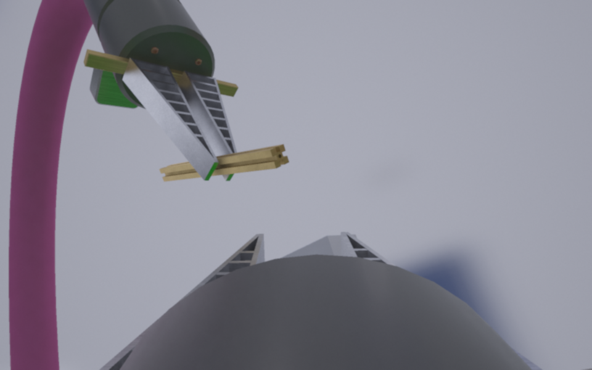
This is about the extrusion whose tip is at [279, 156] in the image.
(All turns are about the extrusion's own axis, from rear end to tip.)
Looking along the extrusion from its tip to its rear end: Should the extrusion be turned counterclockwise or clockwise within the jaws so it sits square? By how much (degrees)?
clockwise, 21.8°
